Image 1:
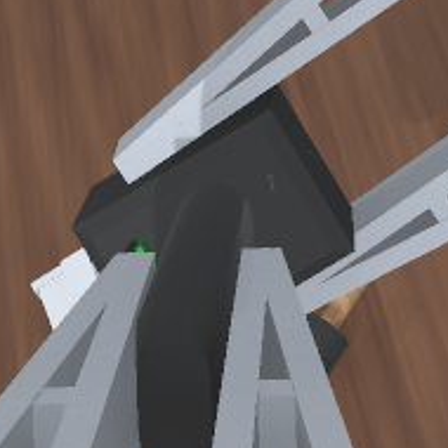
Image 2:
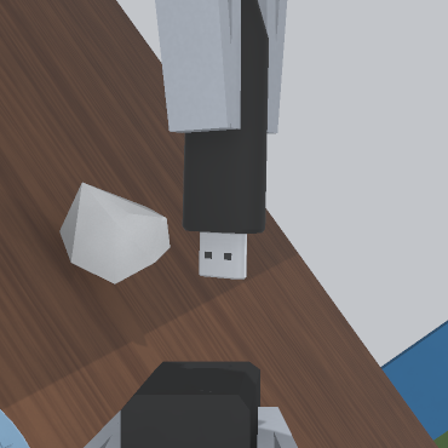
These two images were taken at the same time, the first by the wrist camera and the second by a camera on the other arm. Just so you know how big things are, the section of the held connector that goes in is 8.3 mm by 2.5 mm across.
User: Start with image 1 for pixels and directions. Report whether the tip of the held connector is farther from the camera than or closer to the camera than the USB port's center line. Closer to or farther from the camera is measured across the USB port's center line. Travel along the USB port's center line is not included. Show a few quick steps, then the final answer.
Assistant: Image 1: tip at (222, 232), USB port at (152, 275)
Image 2: tip at (222, 277), USB port at (206, 366)
Let g be the gap along the axis, d the offset away from image 1's camera, and s the offset to the right in image 1
s ≈ 6.0 mm
In image 1 it looks -5.8 mm out along the axis: 0.35 g + 0.94 d - 0.05 s = -5.8
In image 2 it looks 13.2 mm out along the axis: 0.98 g + 0.17 d - 0.13 s = 13.2
Solving: g = 16.3 mm, d = -11.9 mm
Final answer: Closer
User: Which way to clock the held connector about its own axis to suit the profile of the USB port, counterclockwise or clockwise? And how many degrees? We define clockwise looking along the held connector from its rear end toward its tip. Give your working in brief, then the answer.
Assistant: Across its tip, its midline runs from (209, 232) to (234, 232)
Matched to the USB port, that would run from (211, 238) to (232, 225)
So it's rolled about 29° clockwise
Final answer: 29° counterclockwise
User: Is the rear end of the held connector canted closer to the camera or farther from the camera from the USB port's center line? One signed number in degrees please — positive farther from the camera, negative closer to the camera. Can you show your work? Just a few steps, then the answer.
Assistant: If it were straight, the held connector would be seen about 19° from end-on
It's seen about 17° from end-on
Its rear end leans 19 - 17 = 2° closer to the camera, so its tip points farther from the camera
Final answer: -2
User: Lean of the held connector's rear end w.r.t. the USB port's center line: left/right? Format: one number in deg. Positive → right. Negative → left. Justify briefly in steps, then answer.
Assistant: Tip at (222, 232)
30 mm back along its center line: (192, 345)
If it were straight, that would be at (199, 355)
The difference has a component of 8.7 px left
At about 12.46 px/mm, that's 8.7 / 12.46 = 0.7 mm
Its rear end leans asin(0.7 / 30) = 1° that way, so its tip points right
Final answer: -1
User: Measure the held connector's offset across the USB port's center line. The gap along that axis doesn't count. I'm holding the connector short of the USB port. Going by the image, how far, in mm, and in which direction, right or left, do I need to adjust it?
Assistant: 6.0 mm, left
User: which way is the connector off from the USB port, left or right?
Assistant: right
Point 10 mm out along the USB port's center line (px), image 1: (142, 310)
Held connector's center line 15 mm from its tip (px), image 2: (224, 179)
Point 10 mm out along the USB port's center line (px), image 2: (205, 306)
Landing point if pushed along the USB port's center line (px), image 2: (223, 384)
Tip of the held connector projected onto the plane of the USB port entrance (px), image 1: (231, 183)
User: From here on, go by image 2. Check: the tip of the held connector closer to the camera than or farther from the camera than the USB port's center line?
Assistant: Closer
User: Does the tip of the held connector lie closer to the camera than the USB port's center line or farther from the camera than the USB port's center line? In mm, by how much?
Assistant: 13.1 mm closer
